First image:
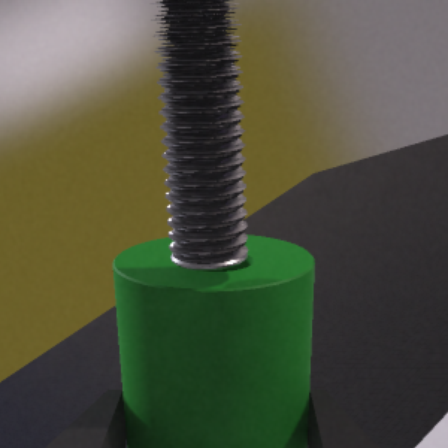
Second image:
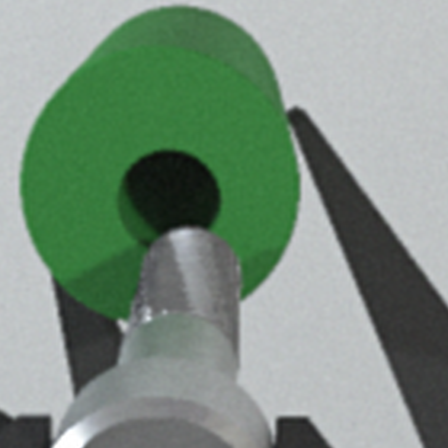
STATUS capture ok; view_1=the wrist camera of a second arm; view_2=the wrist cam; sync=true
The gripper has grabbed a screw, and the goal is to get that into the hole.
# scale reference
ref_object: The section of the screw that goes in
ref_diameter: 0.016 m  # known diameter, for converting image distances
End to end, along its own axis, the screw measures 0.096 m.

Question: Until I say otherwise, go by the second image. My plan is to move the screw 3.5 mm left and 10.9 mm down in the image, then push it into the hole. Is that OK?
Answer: No. That move goes the wrong way. Tilt the screw's back end 2° up in the image, pivoting on its tip. Move the screw 3.5 mm left and 10.9 mm up in the image. Then push it straight in.
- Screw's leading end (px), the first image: (209, 258)
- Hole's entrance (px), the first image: (216, 260)
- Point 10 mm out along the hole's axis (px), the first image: (215, 214)
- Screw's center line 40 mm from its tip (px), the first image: (197, 39)
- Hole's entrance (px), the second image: (169, 201)
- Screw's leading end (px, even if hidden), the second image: (191, 275)
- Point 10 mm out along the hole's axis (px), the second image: (166, 213)
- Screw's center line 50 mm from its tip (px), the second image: (177, 375)
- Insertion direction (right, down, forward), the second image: [0.00, -0.32, 0.95]
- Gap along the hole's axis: 3.7 mm
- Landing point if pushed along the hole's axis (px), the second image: (191, 270)
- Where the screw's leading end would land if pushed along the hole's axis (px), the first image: (209, 276)
